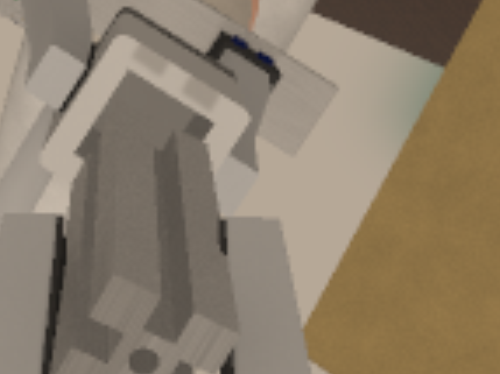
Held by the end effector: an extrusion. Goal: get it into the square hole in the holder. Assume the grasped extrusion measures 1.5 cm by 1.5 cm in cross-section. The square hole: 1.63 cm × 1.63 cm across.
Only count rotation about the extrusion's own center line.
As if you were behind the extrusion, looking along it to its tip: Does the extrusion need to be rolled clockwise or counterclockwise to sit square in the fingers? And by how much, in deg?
Counterclockwise, 27°

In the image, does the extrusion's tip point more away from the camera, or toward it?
Away

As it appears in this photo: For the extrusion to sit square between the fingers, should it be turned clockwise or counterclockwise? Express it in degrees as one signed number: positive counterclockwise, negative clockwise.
+27
